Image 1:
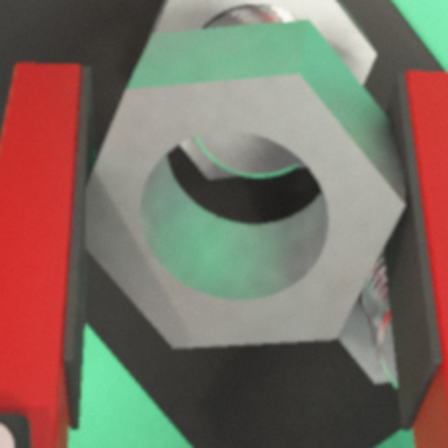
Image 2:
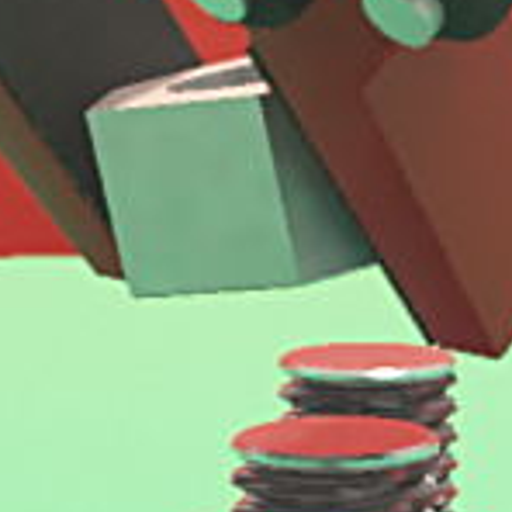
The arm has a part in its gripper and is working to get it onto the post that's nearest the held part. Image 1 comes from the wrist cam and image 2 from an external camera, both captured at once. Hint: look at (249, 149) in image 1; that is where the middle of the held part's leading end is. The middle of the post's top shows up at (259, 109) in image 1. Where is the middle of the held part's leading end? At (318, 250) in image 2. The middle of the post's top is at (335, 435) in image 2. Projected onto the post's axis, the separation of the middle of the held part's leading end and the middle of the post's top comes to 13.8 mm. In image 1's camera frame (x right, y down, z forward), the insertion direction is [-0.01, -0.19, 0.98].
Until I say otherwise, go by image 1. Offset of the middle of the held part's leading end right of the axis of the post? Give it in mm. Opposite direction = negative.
-1.4

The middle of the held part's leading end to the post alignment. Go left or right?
right

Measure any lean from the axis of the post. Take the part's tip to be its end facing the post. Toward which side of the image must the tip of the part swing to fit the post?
Left

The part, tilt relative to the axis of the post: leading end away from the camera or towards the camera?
towards
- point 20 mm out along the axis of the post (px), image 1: (266, 168)
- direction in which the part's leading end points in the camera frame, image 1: [0.12, -0.34, 0.93]
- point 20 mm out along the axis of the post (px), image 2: (332, 168)
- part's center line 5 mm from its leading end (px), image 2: (304, 184)
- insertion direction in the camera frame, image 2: [-0.03, 0.98, 0.21]
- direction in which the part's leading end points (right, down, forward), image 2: [0.16, 0.95, 0.27]
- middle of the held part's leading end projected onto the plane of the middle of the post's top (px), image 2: (320, 432)
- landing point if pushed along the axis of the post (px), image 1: (246, 110)

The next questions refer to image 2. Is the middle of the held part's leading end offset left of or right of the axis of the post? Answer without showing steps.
left

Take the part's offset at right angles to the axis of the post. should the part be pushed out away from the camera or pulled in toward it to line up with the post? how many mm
pulled in toward the camera, 0.9 mm

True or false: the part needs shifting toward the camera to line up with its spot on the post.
True
